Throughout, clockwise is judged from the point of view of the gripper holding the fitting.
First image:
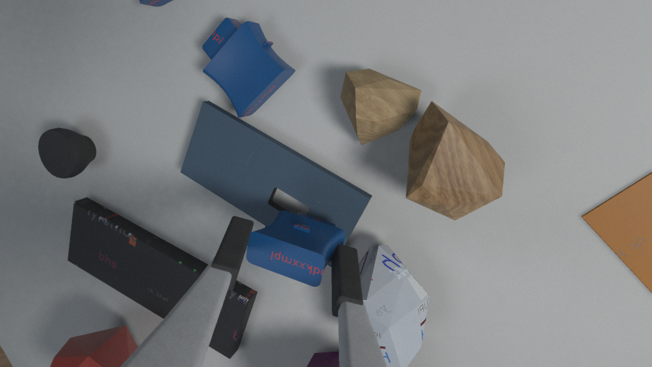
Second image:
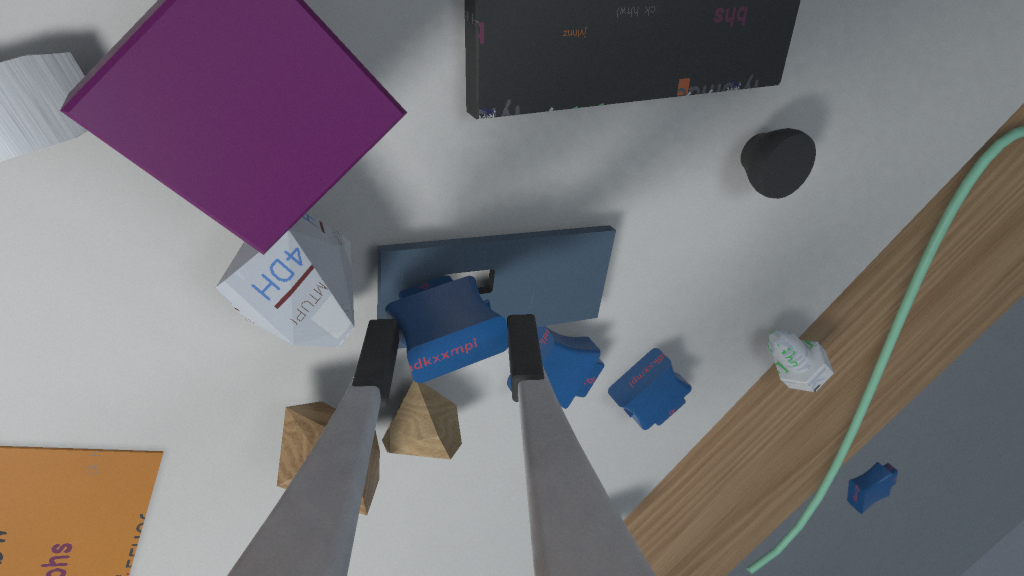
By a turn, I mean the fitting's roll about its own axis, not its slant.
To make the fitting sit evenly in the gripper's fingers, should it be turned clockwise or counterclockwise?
Clockwise
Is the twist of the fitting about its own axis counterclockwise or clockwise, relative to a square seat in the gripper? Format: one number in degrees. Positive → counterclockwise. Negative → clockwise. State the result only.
7
